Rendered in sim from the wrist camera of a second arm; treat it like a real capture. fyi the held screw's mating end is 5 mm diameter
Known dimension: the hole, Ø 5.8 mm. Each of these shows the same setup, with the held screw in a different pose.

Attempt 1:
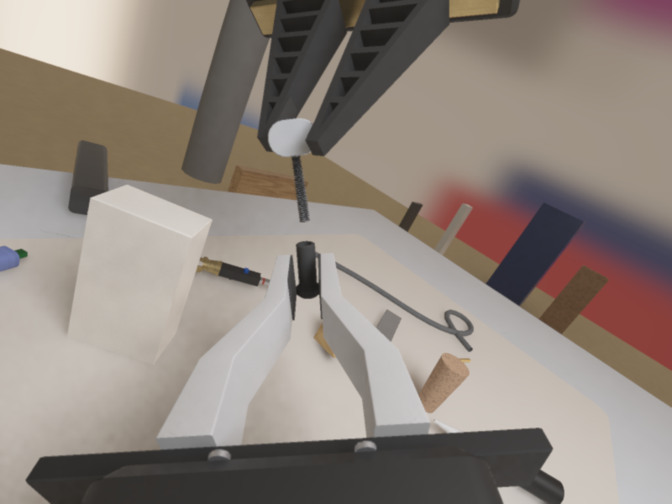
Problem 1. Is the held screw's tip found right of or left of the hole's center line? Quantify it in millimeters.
right, 0.5 mm

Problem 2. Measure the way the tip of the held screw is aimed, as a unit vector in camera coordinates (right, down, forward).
[0.11, 0.95, 0.29]

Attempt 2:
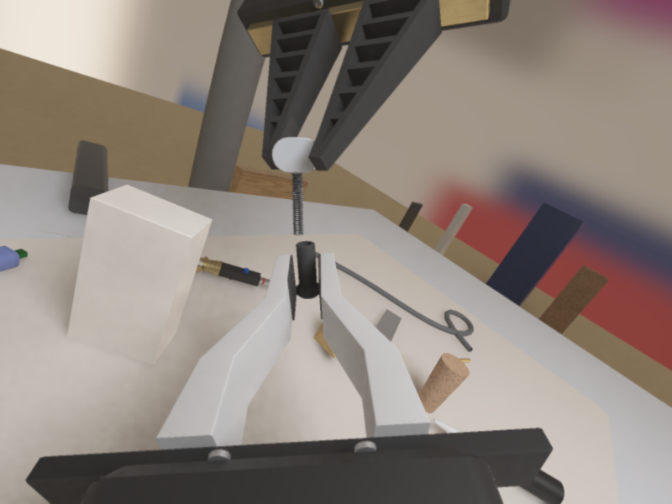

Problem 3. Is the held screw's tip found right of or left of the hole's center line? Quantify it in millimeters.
left, 2.8 mm

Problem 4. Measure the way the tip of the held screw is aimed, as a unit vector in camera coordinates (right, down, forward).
[-0.02, 0.93, 0.35]

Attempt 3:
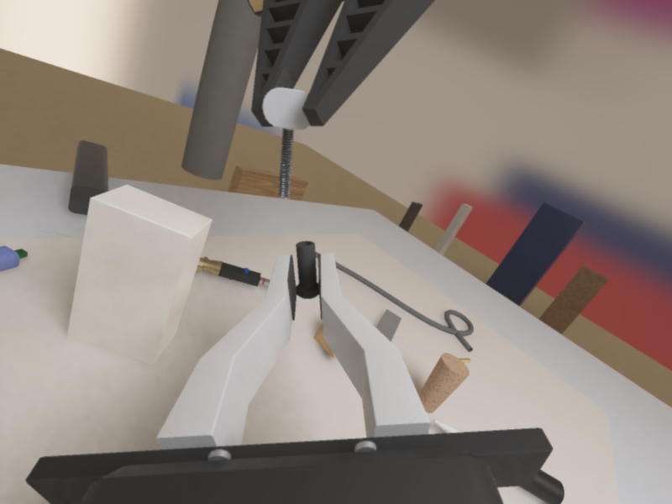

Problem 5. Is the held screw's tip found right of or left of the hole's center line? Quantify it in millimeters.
left, 8.0 mm

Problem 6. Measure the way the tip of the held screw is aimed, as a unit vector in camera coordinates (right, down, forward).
[-0.13, 0.90, 0.42]

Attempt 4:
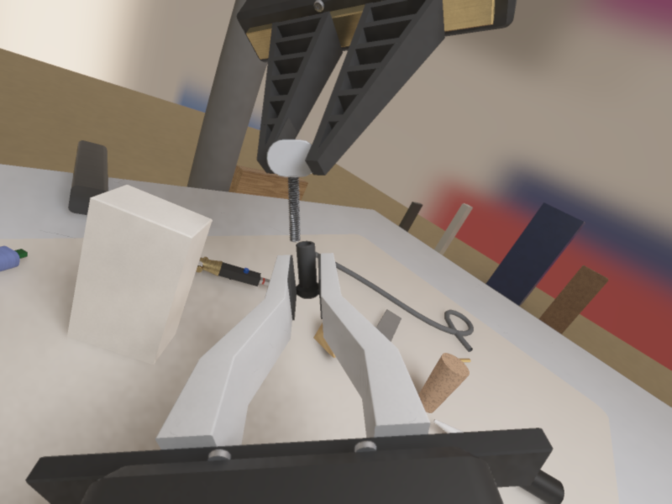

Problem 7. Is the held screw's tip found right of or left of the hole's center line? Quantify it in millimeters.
left, 4.5 mm

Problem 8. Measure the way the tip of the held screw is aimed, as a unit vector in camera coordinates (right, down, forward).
[-0.02, 0.93, 0.36]

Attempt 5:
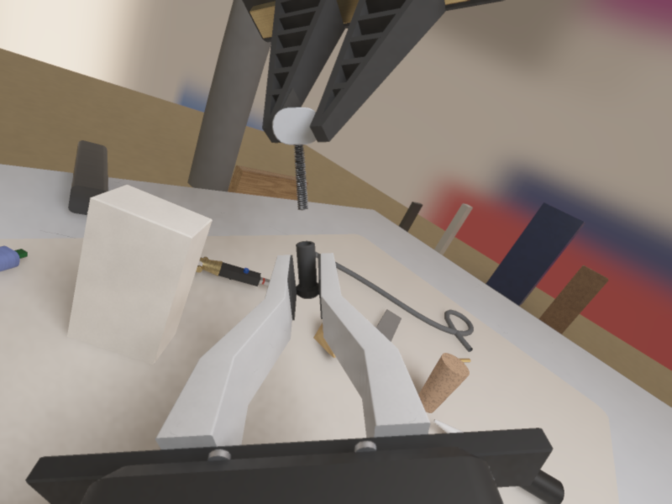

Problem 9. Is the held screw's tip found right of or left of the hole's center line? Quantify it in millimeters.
0.0 mm

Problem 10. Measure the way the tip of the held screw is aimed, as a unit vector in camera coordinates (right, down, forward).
[0.03, 0.94, 0.34]

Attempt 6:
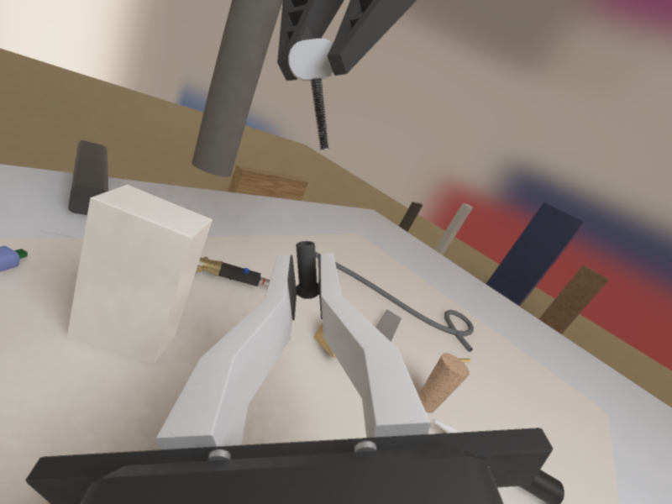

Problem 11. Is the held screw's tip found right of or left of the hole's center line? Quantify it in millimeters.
right, 11.0 mm

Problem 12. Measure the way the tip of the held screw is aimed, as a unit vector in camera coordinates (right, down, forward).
[0.12, 0.95, 0.30]

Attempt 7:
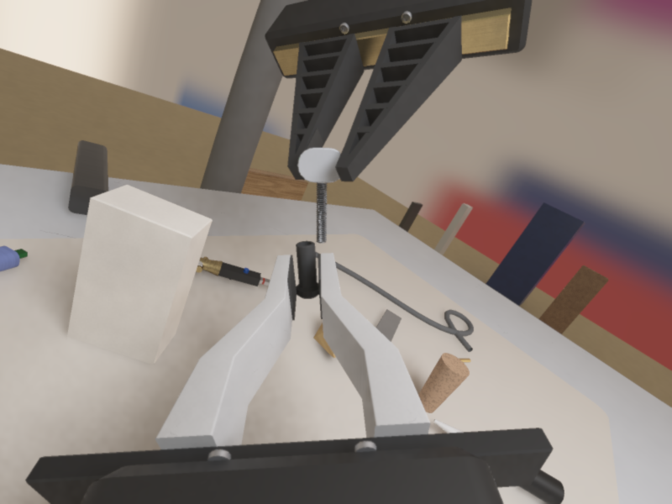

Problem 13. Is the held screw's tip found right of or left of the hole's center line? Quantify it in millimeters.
right, 7.5 mm

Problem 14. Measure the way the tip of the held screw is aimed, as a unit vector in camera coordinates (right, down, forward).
[-0.02, 0.93, 0.37]

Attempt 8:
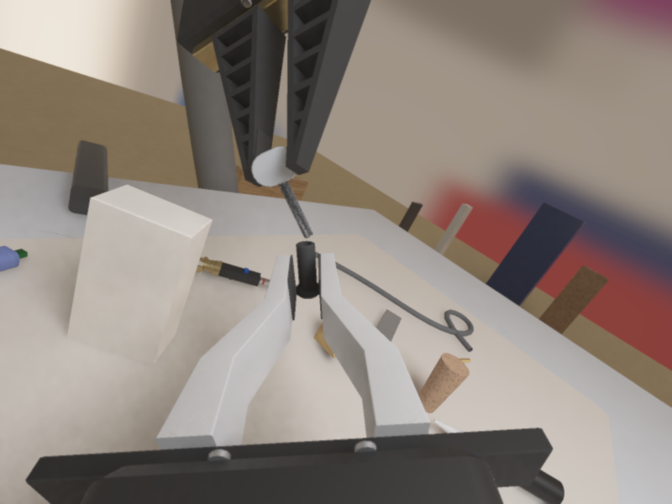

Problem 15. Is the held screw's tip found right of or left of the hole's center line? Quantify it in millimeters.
right, 1.8 mm

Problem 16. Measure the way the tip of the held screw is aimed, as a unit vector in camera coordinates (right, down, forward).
[0.37, 0.82, 0.43]
